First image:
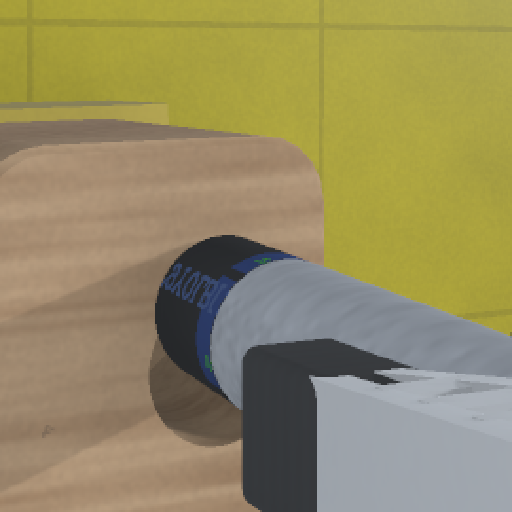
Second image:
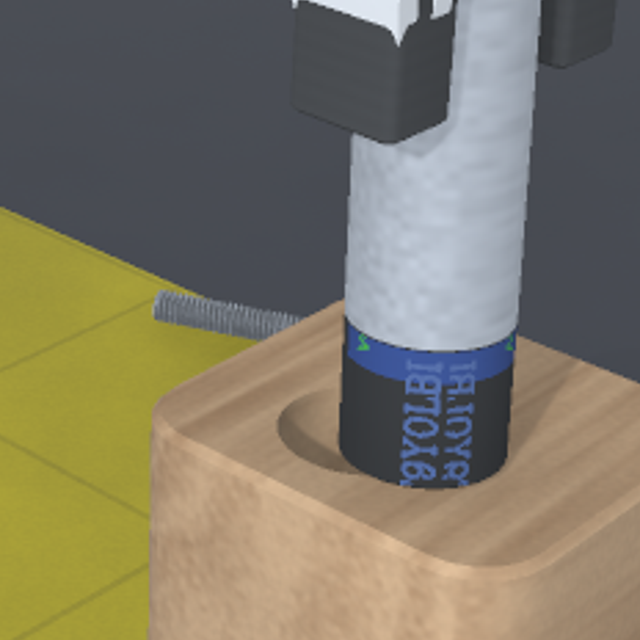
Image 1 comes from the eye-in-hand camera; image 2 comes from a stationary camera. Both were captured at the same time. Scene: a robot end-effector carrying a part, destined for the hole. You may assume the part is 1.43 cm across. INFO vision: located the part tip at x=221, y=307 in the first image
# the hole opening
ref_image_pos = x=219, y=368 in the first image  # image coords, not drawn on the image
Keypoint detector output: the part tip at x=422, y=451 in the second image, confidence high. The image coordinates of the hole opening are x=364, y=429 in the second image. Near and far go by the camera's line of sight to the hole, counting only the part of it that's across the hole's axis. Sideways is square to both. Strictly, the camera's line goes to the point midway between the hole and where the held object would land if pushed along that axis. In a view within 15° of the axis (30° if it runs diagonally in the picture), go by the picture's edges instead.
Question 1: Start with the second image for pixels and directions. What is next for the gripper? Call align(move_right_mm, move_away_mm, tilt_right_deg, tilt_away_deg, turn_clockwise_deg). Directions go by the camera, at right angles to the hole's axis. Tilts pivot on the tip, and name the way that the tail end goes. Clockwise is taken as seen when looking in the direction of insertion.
align(-5.0, 3.6, 0, -3, 0)
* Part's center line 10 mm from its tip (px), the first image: x=269, y=331
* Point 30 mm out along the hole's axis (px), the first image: x=405, y=463
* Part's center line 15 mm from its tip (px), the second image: x=431, y=291
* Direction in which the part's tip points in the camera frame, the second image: [0.00, 0.94, 0.34]
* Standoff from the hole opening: 0.5 mm
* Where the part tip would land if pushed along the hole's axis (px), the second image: x=421, y=455
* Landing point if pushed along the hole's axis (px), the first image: x=219, y=306

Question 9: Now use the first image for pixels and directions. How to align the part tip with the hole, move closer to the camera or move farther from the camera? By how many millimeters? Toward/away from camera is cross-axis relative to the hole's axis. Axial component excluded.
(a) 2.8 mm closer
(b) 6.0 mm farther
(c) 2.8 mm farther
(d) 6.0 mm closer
c
